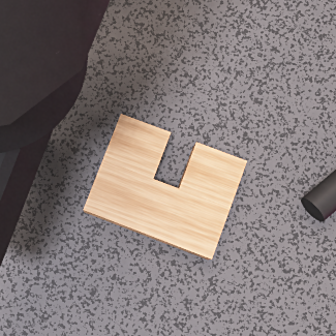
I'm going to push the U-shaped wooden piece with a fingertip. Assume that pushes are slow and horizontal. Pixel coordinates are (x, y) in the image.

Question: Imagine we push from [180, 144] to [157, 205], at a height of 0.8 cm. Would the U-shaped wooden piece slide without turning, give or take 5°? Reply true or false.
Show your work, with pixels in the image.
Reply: In the image, it goes mostly down.
The center of mass is at [163, 189].
The push's line passes through the center of mass.
Pushing down, through the center of mass, slides it with almost no turn.
Answer: true
